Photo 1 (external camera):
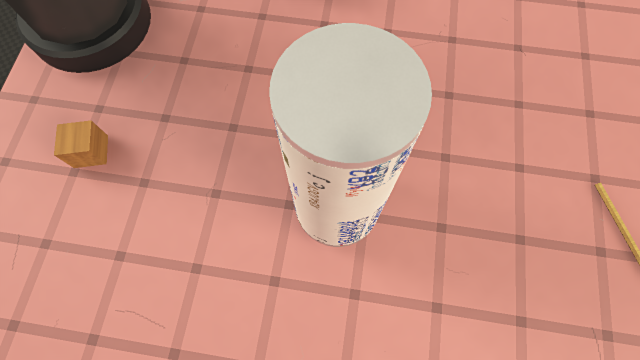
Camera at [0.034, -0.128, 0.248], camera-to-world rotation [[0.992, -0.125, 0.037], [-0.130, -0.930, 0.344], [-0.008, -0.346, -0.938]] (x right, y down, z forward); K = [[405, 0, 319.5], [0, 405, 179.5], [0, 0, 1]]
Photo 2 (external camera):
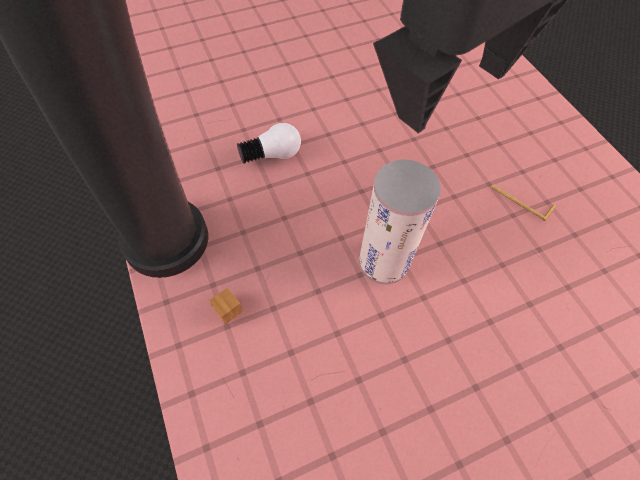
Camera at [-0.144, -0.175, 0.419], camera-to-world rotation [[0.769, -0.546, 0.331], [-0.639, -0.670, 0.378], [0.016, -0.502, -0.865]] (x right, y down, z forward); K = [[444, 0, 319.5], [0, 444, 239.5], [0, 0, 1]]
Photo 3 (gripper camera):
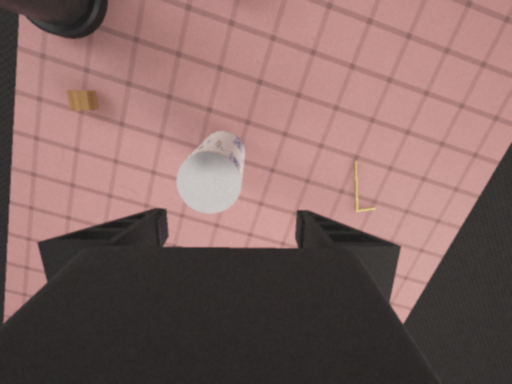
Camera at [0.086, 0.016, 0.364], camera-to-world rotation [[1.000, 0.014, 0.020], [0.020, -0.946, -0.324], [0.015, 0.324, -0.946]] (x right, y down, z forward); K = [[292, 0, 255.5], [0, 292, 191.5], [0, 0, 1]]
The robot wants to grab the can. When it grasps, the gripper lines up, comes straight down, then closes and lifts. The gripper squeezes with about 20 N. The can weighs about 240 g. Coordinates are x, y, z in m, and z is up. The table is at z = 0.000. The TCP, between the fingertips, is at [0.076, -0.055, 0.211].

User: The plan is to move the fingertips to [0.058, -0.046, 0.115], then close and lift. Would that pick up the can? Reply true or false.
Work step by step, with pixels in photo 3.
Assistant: Open fingertips: [176, 165] and [259, 166]
Their height above the table: 0.115 m
Way in: clear.
The fingers overlap it by 0.019 m from their tips.
Width at the pads: 0.053 m
Once gripped, the pads press on it about 5° from head-on.
Weight: about 240 g
Center of mass: [217, 164], 0.010 m horizontally from the middle of where it's gripped
The pads can hold that.
Answer: true

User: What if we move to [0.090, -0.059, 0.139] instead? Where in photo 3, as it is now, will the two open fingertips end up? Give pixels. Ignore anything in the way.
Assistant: [209, 189] and [298, 190]

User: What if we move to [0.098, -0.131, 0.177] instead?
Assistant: [216, 294] and [310, 295]

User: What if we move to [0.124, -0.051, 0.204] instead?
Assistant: [251, 211] and [373, 212]

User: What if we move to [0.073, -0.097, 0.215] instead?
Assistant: [166, 289] and [287, 290]

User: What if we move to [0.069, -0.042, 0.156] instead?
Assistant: [176, 173] and [275, 175]

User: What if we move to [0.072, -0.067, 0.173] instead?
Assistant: [177, 215] and [280, 216]

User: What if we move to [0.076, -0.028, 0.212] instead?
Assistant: [163, 177] and [298, 179]

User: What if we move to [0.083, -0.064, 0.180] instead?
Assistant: [191, 215] and [298, 216]
